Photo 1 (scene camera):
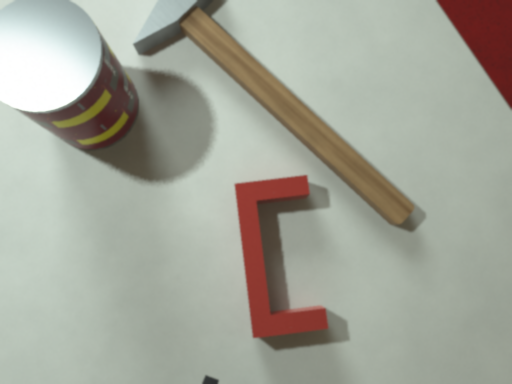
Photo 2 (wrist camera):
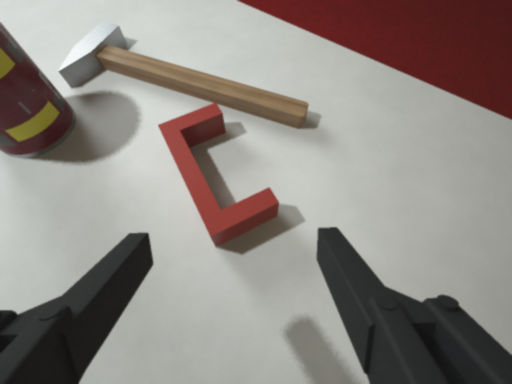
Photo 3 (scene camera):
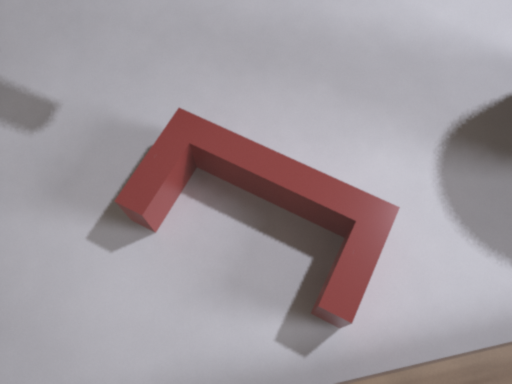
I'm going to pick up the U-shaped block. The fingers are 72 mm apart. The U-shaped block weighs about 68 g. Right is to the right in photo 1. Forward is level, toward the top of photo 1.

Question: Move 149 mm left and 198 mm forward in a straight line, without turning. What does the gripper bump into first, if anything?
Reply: The can
